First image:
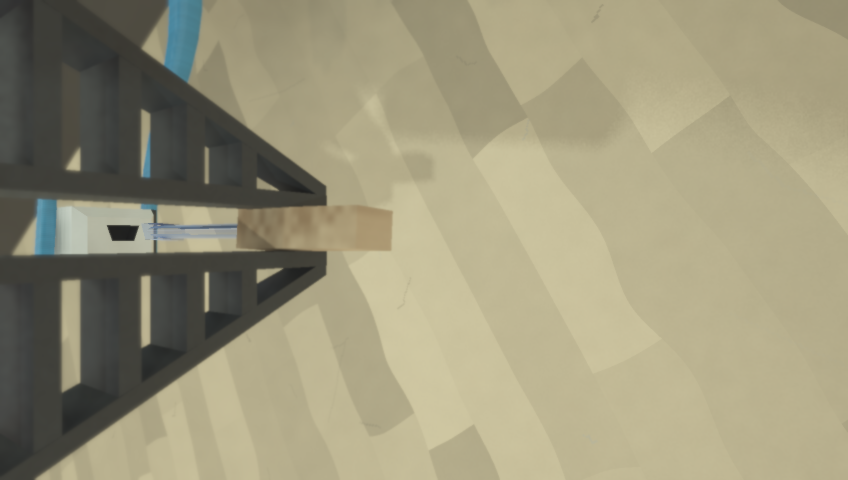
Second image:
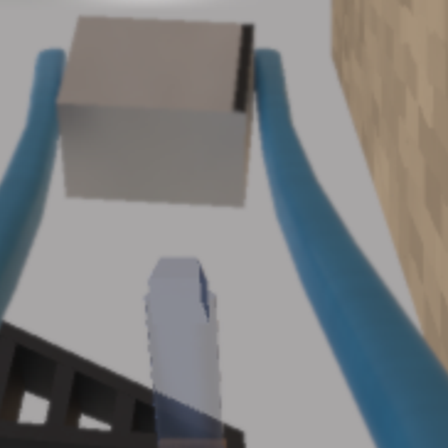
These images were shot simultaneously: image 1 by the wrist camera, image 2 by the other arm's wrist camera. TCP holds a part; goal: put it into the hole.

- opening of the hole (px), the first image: [123, 233]
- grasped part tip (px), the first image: [155, 232]
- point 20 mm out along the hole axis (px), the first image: [163, 232]
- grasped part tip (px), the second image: [178, 267]
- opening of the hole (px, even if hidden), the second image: [167, 179]
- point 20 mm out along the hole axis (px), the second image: [171, 299]
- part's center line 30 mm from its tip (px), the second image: [189, 425]
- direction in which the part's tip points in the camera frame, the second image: [-0.04, -0.78, -0.63]
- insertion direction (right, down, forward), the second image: [-0.01, -0.78, -0.63]
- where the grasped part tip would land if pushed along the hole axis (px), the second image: [175, 180]
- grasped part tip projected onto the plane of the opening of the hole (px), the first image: [127, 232]
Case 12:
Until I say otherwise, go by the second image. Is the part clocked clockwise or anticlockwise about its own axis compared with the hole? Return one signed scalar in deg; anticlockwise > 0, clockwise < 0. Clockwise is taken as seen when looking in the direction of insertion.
-4
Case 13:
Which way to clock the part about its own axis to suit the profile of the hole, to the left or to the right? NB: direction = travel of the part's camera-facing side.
left
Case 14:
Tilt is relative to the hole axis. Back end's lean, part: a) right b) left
a
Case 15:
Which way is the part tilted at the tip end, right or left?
Left
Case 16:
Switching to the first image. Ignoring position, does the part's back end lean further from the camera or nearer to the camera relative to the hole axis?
further
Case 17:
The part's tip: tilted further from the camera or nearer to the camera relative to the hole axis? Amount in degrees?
nearer, 2°
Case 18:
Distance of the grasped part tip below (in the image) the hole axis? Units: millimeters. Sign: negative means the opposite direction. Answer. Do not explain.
-0.1
